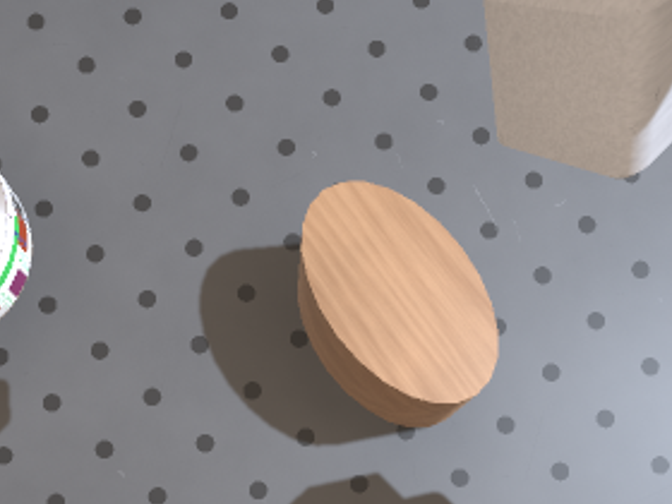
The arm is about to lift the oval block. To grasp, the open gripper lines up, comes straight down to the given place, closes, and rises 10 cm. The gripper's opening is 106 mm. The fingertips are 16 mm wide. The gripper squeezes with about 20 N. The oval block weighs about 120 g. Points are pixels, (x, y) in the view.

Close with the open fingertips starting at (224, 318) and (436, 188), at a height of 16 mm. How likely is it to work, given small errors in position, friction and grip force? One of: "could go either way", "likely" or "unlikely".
could go either way
